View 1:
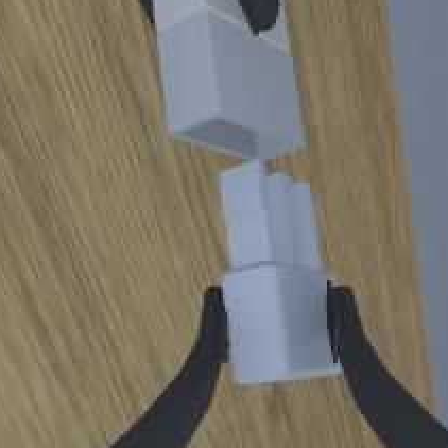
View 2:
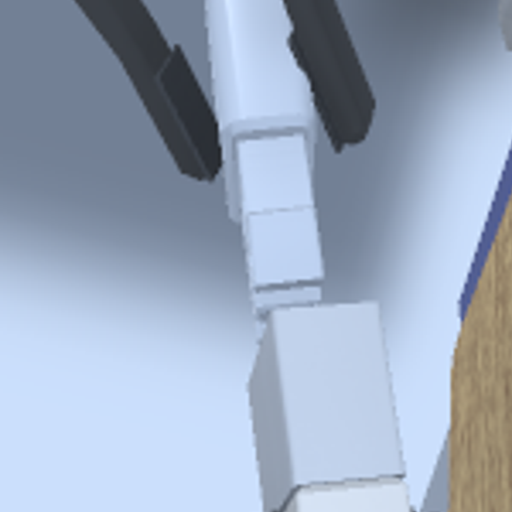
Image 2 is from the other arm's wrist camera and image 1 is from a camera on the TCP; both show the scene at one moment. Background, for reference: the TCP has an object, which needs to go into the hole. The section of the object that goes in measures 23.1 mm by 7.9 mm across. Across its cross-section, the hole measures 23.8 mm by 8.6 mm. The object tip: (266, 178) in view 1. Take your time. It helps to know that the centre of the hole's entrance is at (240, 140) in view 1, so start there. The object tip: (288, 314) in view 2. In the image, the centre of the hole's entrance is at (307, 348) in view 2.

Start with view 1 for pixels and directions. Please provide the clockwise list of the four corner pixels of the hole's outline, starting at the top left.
(179, 134), (217, 117), (296, 146), (259, 159)

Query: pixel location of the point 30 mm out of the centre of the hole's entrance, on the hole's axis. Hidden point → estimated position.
(263, 304)

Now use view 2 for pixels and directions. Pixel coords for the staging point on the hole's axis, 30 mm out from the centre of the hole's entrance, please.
(275, 112)

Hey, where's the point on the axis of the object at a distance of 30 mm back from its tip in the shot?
(258, 89)

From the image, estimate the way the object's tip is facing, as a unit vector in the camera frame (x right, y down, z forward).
[0.13, 0.97, -0.21]

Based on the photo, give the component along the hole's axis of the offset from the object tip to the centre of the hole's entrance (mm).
6.4 mm

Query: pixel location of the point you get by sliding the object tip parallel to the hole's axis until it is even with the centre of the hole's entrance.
(295, 364)

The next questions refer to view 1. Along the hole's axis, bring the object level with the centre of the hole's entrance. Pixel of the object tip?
(261, 145)

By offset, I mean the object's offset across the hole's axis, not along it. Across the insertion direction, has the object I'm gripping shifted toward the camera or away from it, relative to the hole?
It has shifted away from the camera.

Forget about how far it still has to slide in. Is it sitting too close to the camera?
No

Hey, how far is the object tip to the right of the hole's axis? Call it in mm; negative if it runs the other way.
3.6

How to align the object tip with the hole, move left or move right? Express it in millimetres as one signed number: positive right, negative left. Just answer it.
-3.6

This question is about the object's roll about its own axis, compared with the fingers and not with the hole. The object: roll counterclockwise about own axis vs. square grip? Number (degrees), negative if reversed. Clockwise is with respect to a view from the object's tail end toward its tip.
29

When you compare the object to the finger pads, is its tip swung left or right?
Left

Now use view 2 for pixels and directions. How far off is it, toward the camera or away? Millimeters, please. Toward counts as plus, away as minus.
-5.3 mm
